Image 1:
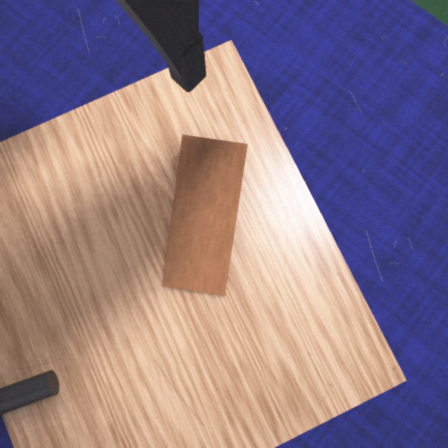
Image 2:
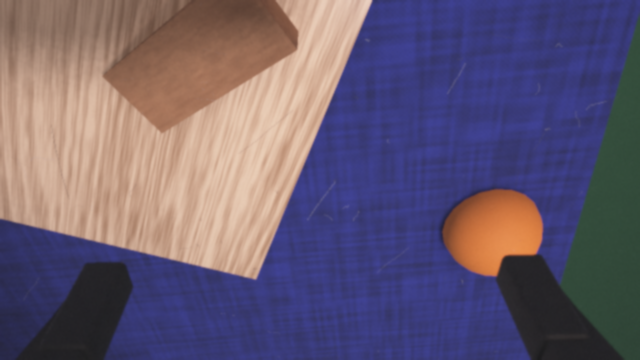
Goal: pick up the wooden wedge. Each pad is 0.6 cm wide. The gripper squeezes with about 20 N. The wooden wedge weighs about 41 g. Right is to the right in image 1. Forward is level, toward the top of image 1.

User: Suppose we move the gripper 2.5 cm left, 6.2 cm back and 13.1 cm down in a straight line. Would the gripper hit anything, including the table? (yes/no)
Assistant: no
